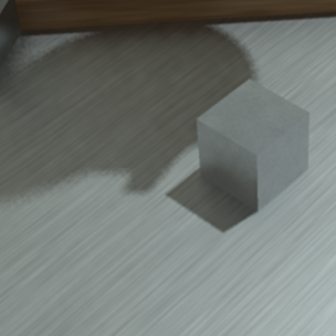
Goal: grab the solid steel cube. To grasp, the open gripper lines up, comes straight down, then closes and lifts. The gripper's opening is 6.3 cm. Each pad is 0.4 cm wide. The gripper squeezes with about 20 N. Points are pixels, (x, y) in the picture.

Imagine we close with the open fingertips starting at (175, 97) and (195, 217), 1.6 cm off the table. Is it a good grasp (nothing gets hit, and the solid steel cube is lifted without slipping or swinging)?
No
